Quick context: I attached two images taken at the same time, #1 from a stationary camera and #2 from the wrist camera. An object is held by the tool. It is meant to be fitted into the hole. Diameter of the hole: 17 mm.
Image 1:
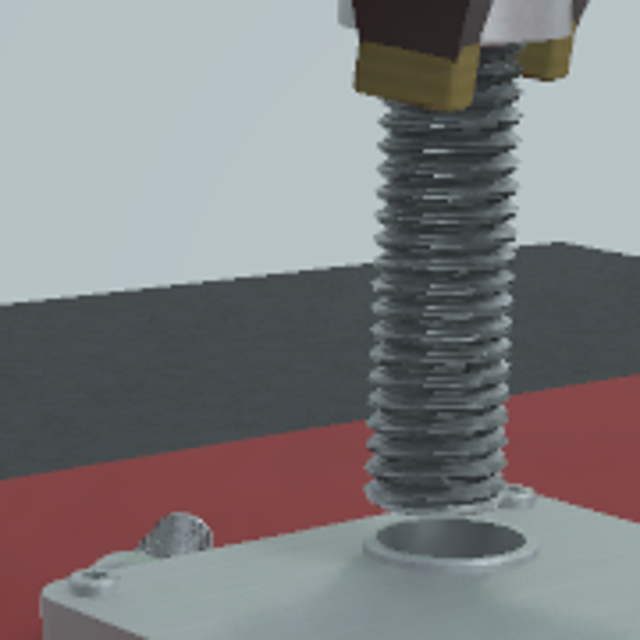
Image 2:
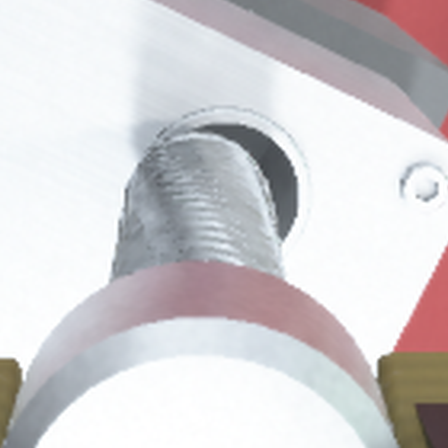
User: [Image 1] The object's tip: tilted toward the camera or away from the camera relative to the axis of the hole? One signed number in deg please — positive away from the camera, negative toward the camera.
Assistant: 1

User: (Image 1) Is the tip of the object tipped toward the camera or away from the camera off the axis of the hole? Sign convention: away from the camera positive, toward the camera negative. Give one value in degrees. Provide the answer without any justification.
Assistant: 1

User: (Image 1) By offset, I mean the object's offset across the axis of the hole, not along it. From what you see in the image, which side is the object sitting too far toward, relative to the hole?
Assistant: The left

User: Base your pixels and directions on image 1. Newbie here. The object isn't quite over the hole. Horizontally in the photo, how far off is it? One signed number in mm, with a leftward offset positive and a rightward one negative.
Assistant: +2.0 mm

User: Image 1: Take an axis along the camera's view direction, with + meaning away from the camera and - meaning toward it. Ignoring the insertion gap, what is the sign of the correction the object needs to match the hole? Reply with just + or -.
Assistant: +

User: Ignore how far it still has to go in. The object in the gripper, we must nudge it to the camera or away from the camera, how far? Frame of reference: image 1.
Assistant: Away from the camera, 2.6 mm.
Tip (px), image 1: (434, 499)
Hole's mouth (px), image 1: (451, 538)
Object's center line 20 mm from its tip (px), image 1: (441, 323)
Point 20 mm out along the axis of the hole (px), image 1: (456, 364)
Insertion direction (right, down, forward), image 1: [-0.04, 0.98, 0.21]
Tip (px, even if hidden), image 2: (197, 201)
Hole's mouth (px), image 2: (224, 196)
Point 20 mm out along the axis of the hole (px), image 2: (233, 255)
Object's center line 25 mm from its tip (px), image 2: (198, 288)
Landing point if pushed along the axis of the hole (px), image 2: (196, 188)
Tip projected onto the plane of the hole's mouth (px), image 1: (433, 543)
